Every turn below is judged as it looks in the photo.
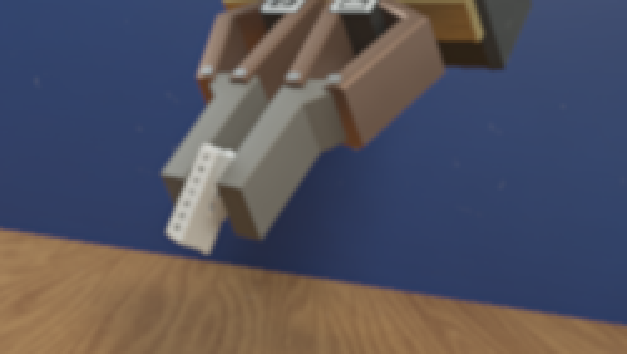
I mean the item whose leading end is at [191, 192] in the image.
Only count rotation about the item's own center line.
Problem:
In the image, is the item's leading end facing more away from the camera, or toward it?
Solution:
toward
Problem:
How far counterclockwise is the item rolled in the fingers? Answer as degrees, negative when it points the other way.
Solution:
-17
